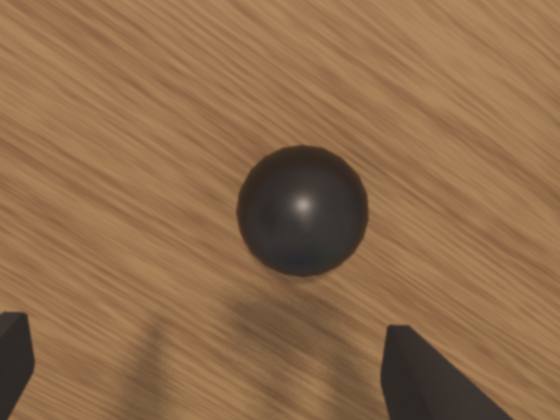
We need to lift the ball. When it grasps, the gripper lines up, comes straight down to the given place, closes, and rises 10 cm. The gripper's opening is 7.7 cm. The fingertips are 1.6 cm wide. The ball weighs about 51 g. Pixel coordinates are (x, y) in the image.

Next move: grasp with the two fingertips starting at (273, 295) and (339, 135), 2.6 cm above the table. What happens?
It's held firmly, and lifts cleanly.
